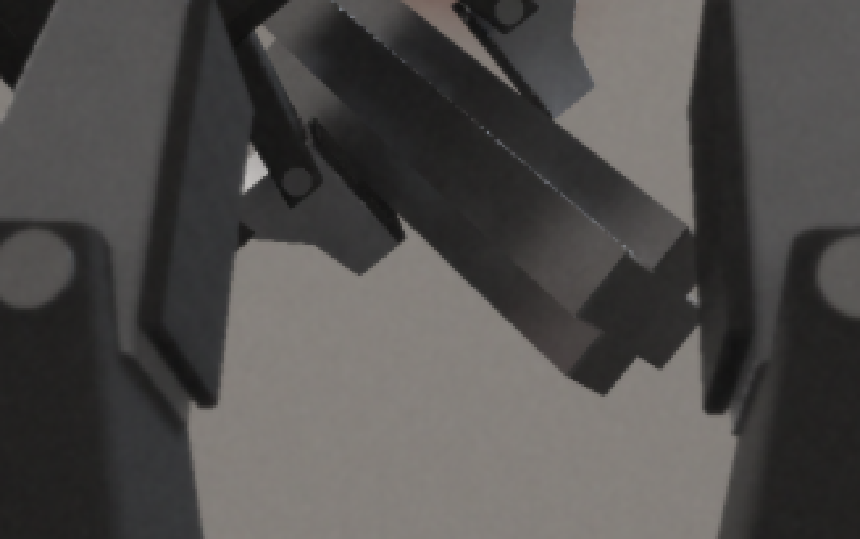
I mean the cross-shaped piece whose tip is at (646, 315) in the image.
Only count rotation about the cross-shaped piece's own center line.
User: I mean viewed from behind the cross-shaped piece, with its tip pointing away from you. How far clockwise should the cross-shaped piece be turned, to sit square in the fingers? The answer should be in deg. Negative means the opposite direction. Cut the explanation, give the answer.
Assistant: -7
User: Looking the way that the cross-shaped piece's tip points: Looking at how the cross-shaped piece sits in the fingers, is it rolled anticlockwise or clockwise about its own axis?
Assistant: Clockwise
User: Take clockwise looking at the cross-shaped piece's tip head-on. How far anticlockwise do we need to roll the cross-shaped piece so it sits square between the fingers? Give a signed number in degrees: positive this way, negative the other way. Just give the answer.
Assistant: -7
